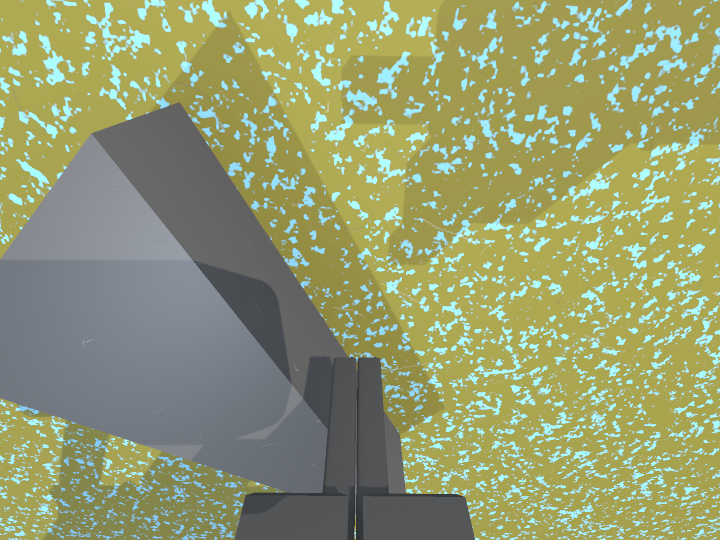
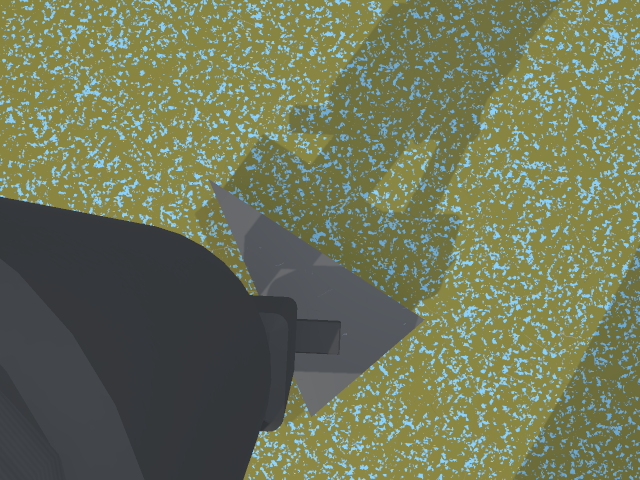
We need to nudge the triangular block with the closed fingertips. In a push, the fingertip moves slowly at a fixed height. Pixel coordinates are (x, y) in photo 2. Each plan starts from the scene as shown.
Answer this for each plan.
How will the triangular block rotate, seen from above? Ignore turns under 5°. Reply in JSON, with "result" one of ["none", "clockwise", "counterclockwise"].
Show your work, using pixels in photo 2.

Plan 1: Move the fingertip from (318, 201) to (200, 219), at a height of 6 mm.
Center of mass: (314, 301)
Looking along the push, its line passes 55 mm right of the center of mass.
Pushing on the right turns it counterclockwise.
Answer: {"result": "counterclockwise"}

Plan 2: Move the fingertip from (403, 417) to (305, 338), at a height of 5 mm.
Center of mass: (314, 301)
Looking along the push, its line passes 21 mm left of the center of mass.
Pushing on the left turns it clockwise.
Answer: {"result": "clockwise"}
